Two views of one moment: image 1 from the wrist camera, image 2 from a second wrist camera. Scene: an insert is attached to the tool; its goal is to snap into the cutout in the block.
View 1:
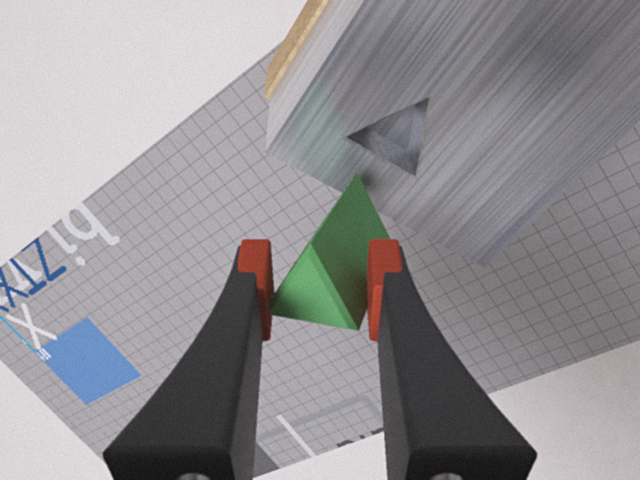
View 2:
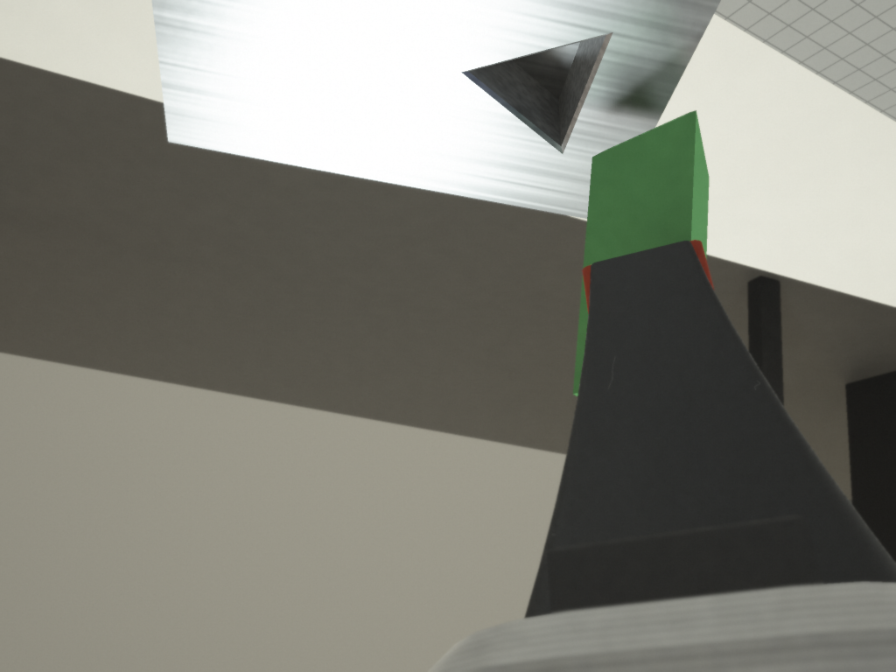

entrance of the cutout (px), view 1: (397, 139)
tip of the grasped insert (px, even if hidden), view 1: (355, 214)
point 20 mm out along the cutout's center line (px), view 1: (407, 178)
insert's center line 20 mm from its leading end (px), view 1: (338, 244)
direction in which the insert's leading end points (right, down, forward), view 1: [0.27, -0.43, 0.86]
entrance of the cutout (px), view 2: (544, 89)
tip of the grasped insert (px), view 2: (665, 144)
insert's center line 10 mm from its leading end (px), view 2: (662, 195)
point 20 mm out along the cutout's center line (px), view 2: (547, 163)
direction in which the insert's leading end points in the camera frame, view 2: [0.12, -0.95, 0.28]
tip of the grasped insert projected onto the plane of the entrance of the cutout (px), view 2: (659, 111)
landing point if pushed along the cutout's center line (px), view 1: (353, 196)
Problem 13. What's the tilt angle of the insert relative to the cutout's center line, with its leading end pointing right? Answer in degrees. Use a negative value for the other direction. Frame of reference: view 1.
+14
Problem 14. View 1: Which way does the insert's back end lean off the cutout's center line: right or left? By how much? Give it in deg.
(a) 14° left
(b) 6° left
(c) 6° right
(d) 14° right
a
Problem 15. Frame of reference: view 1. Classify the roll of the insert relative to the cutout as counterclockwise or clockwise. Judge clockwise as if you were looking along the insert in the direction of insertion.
counterclockwise
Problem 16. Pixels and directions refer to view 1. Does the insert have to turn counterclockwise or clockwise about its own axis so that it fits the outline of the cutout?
clockwise
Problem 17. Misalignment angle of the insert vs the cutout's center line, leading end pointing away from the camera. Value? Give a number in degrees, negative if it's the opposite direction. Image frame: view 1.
+15
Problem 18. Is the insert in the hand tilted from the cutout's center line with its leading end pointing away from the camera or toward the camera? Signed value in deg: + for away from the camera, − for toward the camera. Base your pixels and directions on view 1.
+15
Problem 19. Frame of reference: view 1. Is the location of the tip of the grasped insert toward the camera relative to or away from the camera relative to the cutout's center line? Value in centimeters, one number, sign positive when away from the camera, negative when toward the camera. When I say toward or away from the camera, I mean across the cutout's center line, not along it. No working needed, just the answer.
+1.55
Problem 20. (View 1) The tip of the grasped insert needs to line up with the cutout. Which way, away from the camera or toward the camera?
toward
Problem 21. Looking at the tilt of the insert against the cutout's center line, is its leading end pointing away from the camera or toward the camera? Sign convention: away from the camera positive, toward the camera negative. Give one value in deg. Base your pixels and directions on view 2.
-19
